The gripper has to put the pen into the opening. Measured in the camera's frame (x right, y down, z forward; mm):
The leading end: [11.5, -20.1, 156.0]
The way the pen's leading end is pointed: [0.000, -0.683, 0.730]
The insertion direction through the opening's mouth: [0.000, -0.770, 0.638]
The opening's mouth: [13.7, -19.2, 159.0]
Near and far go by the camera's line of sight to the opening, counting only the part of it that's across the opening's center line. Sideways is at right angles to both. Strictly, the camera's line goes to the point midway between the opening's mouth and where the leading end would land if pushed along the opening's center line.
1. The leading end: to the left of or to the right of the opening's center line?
Left

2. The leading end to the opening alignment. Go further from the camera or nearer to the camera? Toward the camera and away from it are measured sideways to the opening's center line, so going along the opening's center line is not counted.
Further

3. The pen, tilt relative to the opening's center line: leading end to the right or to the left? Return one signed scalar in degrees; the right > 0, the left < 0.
-1

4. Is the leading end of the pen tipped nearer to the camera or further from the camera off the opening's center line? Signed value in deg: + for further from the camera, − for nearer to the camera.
7
